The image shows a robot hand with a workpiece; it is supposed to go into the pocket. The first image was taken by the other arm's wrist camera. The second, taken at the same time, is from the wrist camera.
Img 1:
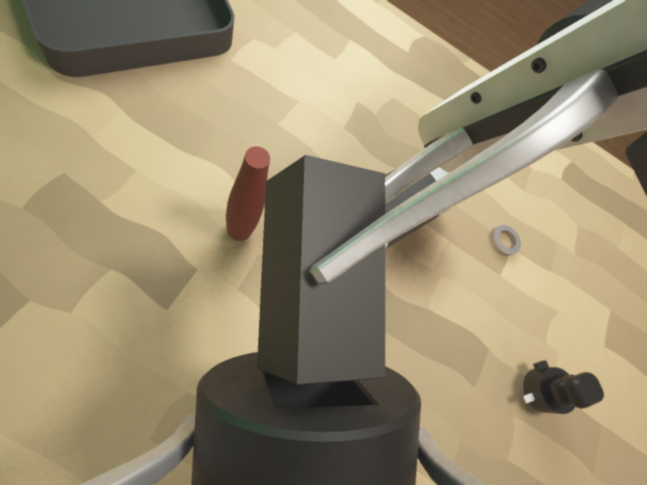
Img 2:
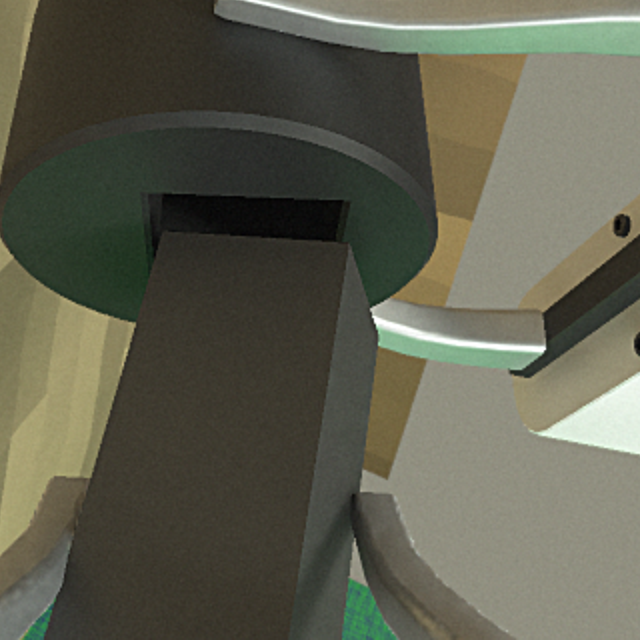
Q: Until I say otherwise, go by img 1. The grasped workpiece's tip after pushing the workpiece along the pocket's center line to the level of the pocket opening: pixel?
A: (316, 391)
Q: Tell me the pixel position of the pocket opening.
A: (314, 385)
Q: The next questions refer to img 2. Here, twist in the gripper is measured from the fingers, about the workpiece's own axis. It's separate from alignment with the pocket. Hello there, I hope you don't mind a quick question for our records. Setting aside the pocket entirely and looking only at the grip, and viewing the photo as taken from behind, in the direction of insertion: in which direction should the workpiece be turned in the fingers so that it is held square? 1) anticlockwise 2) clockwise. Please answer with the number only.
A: 2
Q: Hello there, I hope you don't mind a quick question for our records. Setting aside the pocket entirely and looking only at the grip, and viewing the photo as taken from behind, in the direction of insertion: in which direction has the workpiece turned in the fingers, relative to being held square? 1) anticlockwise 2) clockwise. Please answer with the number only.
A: 1
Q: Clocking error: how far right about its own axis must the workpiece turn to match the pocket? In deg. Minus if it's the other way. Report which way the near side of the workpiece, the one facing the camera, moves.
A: +16
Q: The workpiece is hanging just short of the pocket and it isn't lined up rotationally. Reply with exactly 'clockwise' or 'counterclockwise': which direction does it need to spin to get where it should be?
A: clockwise
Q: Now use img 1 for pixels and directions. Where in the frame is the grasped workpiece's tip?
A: (318, 372)
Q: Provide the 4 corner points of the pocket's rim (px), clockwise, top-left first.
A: (264, 369), (345, 368), (375, 403), (274, 407)
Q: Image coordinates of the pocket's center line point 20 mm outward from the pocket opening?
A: (318, 326)
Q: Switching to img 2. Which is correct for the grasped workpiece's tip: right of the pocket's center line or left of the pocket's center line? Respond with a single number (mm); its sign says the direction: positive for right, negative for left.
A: +6
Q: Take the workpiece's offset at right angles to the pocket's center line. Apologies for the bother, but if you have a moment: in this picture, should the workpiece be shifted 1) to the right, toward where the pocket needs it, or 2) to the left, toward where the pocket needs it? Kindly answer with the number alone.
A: 2
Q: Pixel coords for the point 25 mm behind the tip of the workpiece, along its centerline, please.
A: (244, 432)
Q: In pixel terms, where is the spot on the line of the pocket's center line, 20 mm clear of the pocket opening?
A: (239, 361)
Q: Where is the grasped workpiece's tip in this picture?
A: (274, 283)
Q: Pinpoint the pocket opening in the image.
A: (242, 246)
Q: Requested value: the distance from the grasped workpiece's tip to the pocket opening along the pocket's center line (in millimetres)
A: 6
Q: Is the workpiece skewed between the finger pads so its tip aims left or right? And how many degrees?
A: 10 degrees right
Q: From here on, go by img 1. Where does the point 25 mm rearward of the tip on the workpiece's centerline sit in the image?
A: (320, 295)
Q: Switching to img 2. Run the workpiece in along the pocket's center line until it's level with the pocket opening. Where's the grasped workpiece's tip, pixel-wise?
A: (274, 249)
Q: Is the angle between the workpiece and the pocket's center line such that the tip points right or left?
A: Right
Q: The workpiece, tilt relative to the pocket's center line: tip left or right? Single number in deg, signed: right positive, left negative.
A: +10
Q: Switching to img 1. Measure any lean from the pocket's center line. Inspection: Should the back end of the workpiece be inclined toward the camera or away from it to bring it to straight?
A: The back end should be inclined 10° toward the camera.
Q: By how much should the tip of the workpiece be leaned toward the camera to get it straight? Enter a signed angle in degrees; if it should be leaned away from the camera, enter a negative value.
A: -10°
